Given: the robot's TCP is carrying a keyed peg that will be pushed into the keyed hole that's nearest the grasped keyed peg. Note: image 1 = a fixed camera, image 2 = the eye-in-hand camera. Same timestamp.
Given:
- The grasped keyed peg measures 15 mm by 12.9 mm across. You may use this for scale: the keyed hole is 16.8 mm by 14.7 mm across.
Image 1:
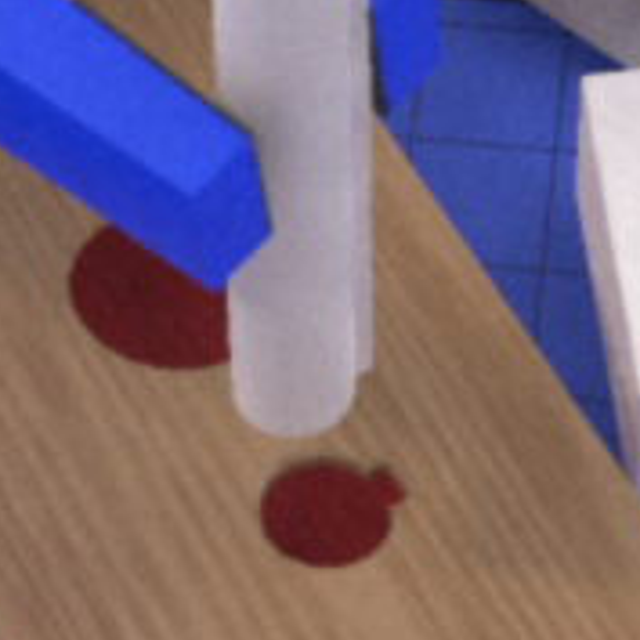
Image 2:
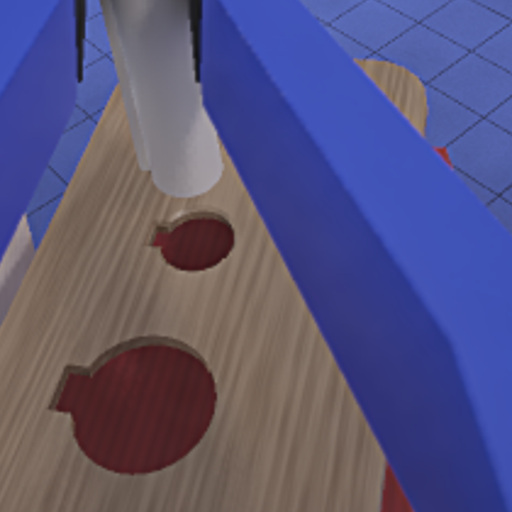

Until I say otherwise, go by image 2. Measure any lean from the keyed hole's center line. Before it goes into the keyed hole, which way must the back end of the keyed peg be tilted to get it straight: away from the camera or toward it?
The back end must be tilted 3° away from the camera.

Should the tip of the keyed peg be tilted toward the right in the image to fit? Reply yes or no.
yes

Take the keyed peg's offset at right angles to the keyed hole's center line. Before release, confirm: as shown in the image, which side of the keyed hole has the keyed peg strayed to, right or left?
Right

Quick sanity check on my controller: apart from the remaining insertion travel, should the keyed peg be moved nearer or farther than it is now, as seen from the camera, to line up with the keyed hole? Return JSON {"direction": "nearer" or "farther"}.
{"direction": "farther"}

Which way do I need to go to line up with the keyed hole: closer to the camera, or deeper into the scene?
Deeper into the scene.

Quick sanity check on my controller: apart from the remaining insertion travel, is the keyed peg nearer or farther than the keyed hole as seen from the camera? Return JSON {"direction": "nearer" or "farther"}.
{"direction": "nearer"}
